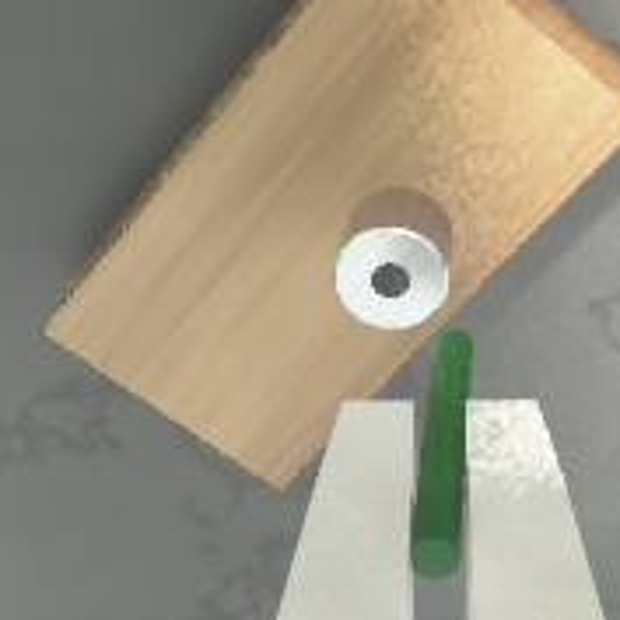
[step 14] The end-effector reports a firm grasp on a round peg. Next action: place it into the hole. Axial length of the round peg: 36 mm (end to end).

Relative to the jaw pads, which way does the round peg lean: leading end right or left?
Right

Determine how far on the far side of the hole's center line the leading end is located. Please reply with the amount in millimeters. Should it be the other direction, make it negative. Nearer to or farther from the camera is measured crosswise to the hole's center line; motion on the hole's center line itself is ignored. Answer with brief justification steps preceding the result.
Leading end at [453, 345], hole at [390, 280]
Gap along the axis ≈ 6.8 mm
Pushed straight in, it lands at [455, 316]
Its miss has a component of 26.4 px away from the camera
Scale that way ≈ 7.09 px/mm
Offset = 26.4 / 7.09 = 3.7 mm
Answer: 3.7

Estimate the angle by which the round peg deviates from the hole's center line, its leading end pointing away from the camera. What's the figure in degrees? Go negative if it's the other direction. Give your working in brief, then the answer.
Leading end at [453, 345]
30 mm back along its center line: [438, 514]
If it were straight, that would be at [439, 515]
The difference has a component of 0.8 px toward the camera
At about 8.41 px/mm, that's 0.8 / 8.41 = 0.1 mm
Its tail end leans asin(0.1 / 30) = 0° that way
Answer: 0

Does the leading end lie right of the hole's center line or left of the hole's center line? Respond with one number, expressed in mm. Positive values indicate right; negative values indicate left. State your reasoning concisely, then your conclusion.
Leading end at [453, 345], hole at [390, 280]
Gap along the axis ≈ 6.8 mm
Pushed straight in, it lands at [455, 316]
Its miss has a component of 68.9 px right
Scale that way ≈ 8.14 px/mm
Offset = 68.9 / 8.14 = 8.5 mm
Answer: 8.5
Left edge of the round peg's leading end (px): [433, 342]
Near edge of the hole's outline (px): [392, 263]
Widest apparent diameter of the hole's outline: 40 px
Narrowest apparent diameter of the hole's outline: 35 px
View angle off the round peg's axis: 32°
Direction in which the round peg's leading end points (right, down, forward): [0.04, -0.40, 0.91]
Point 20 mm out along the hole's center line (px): [373, 372]
